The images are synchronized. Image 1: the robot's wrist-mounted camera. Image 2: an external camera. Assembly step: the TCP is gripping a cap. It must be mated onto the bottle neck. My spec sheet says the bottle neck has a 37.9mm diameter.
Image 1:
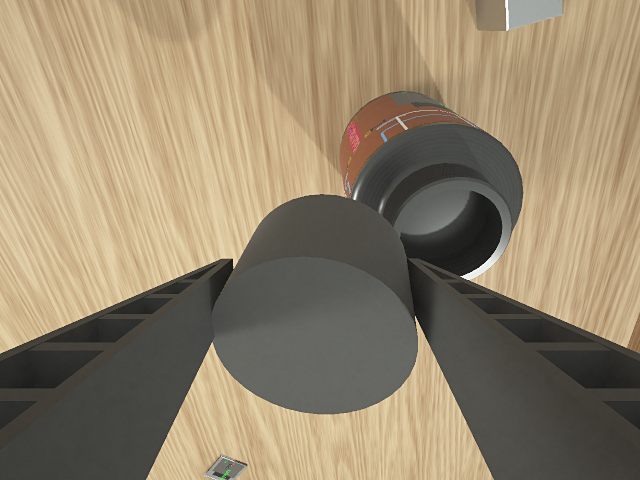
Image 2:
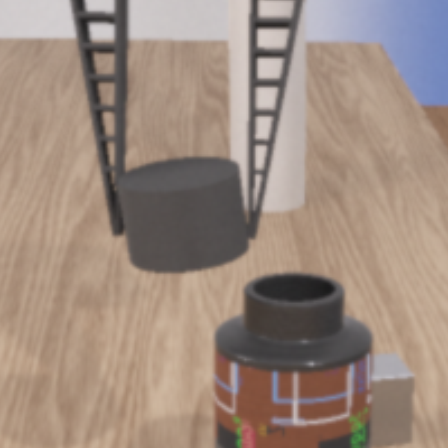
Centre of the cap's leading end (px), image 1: (326, 267)
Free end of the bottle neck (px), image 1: (450, 236)
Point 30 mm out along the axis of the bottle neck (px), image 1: (487, 295)
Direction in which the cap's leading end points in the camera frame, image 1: [0.11, -0.48, 0.87]
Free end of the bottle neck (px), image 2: (294, 288)
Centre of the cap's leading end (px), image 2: (189, 253)
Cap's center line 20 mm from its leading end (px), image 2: (182, 201)
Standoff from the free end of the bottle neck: 13.6 mm
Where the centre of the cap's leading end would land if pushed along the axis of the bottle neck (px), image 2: (190, 287)
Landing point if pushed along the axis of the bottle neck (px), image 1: (325, 243)
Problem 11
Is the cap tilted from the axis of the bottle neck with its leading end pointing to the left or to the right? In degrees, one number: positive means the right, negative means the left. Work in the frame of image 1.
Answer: 6.5
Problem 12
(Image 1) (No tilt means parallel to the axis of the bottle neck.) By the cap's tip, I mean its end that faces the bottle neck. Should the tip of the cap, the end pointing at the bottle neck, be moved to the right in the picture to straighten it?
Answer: No
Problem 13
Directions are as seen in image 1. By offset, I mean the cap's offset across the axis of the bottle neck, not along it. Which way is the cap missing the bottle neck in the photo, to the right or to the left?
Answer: It's missing it to the left.
